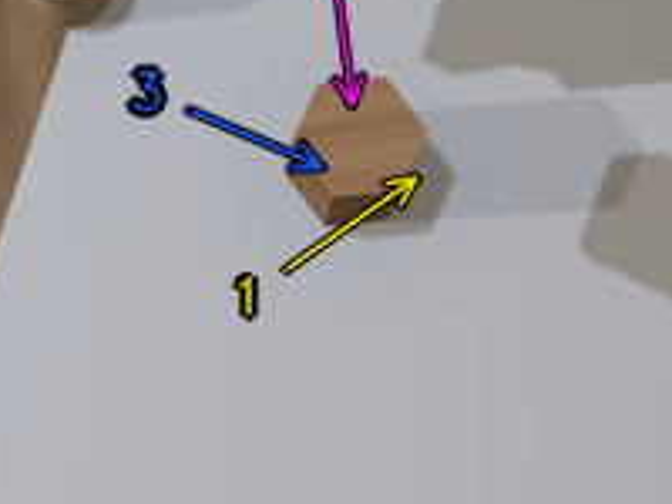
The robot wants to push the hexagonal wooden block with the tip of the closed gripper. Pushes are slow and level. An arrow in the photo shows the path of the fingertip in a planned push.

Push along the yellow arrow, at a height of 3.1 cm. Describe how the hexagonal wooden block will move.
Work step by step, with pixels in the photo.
The push goes from [285, 270] to [415, 178].
In the photo, it goes mostly right.
The center of mass is at [354, 153]. Projected to the push's height, it's at [358, 140].
The push's line passes below the center of mass.
Pushing right, below the center of mass, turns it counterclockwise.
Answer: It slides, and turns counterclockwise by about 50° (seen from above).
